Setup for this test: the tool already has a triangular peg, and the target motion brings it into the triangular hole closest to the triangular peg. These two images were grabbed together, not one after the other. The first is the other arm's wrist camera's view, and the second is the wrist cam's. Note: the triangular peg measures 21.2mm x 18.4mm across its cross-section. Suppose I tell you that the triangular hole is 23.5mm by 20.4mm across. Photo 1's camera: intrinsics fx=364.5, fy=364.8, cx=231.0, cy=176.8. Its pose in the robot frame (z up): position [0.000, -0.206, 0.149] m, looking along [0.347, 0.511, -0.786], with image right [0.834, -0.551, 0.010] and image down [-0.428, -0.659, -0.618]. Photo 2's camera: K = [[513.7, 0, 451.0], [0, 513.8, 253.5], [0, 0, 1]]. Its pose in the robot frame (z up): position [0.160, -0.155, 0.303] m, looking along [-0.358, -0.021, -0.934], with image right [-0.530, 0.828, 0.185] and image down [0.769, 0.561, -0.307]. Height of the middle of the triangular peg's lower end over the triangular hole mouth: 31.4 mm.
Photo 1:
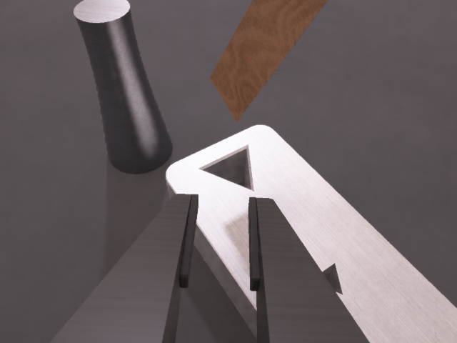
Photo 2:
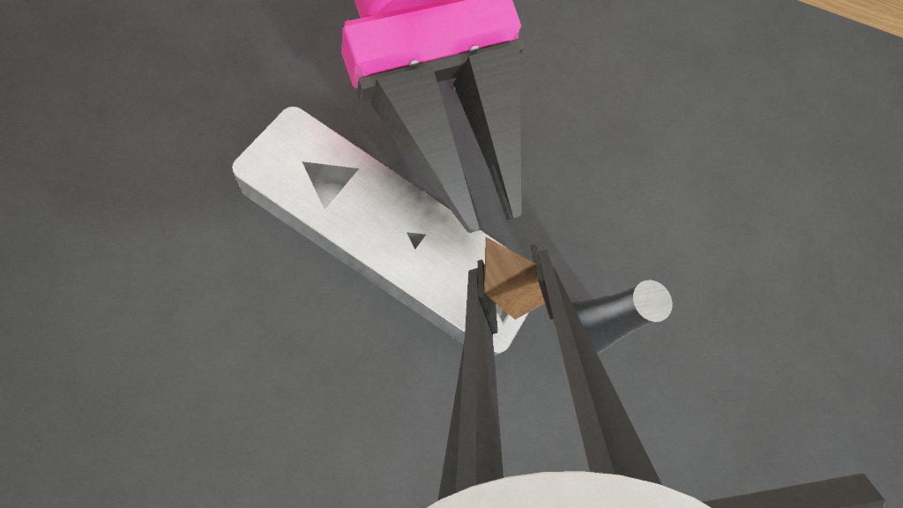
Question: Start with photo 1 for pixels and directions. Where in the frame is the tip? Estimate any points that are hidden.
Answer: [234, 98]

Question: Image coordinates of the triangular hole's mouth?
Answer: [233, 167]

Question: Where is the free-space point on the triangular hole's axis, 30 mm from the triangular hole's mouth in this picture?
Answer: [234, 115]

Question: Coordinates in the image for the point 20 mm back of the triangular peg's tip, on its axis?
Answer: [260, 60]

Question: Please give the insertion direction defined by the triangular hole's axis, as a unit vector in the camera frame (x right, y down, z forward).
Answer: [-0.01, 0.62, 0.79]

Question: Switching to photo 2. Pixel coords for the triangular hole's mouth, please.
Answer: [503, 298]

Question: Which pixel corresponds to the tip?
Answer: [527, 299]

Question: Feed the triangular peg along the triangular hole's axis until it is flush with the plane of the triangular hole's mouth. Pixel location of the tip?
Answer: [509, 311]

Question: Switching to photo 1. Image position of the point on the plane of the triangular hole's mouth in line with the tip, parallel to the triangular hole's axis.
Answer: [233, 153]

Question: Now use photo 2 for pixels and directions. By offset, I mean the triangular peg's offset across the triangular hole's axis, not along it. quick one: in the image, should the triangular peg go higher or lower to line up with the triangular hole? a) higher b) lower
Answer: a

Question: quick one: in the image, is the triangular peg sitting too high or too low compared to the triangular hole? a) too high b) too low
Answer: b

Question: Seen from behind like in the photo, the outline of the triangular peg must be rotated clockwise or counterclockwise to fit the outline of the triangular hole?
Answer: counterclockwise

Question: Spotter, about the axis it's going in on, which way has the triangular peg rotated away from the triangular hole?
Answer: Clockwise

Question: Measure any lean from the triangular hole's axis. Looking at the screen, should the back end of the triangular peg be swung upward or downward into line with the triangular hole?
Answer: upward

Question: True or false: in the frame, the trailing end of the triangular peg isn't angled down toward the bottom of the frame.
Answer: False

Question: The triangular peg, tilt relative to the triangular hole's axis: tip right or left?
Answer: Right

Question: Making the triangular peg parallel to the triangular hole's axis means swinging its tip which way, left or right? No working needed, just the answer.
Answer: Left

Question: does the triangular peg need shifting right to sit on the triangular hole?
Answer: no

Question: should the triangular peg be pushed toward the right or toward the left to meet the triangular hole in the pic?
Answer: toward the left

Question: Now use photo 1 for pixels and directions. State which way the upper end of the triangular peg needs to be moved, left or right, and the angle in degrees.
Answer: Left, 25 degrees

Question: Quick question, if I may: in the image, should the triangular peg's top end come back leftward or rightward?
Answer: It should come back 25° leftward.
